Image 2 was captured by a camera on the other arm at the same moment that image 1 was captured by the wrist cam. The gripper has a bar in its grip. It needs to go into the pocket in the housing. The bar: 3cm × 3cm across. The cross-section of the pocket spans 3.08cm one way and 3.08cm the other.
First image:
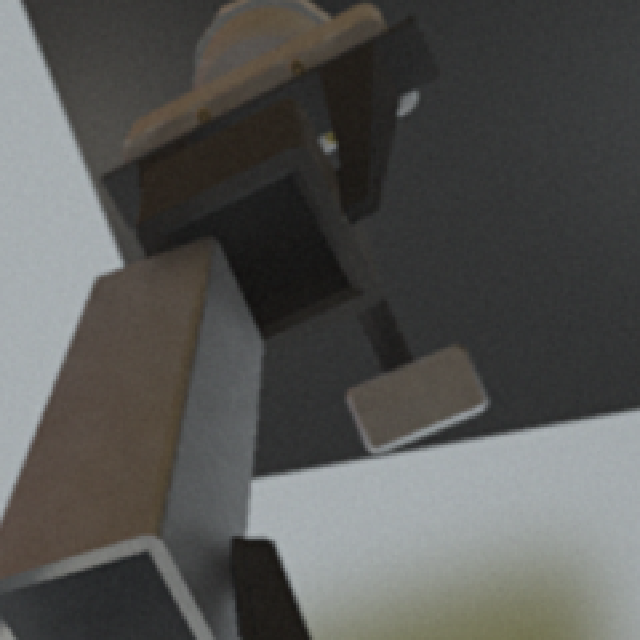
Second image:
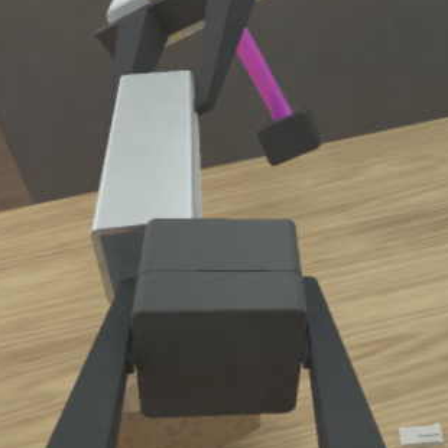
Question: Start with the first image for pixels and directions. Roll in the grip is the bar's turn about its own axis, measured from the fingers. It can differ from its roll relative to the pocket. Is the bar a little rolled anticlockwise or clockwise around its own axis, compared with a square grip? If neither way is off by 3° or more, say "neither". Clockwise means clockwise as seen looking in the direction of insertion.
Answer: anticlockwise
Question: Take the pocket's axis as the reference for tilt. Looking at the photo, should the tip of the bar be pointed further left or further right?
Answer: It should be pointed further left.
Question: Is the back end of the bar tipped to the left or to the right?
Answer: left
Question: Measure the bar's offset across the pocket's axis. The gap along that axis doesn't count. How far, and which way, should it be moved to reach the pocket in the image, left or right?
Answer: 18.2 mm right
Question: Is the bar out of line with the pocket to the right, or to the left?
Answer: left
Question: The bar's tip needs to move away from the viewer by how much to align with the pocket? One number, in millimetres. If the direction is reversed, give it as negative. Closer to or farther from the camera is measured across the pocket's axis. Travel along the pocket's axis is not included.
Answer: -10.8
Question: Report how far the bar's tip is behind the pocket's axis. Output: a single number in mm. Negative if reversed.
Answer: +10.8
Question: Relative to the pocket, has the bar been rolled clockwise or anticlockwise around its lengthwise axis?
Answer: clockwise
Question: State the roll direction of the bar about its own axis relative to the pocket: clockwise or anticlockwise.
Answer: clockwise
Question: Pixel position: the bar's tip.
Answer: (179, 314)
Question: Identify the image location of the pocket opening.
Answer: (260, 264)
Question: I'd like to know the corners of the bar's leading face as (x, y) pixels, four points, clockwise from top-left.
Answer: (90, 279), (214, 234), (266, 349), (145, 389)
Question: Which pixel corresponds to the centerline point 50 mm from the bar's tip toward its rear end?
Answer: (151, 434)
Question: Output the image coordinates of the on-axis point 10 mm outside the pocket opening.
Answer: (262, 284)
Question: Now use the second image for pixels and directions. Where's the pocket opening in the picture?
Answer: (221, 273)
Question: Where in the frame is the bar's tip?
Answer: (150, 263)
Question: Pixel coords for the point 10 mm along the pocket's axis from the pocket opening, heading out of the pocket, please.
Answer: (221, 250)
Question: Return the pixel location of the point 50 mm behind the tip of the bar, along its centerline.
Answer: (156, 173)
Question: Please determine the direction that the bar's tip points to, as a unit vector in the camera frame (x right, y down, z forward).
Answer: [0.16, 0.55, -0.82]
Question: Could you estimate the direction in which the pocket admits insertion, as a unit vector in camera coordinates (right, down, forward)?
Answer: [0.10, 0.58, -0.81]
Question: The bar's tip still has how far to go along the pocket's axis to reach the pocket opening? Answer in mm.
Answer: 3.2 mm
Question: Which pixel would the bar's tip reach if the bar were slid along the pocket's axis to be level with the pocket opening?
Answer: (149, 271)
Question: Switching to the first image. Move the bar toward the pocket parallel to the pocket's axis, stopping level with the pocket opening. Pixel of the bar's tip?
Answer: (179, 307)
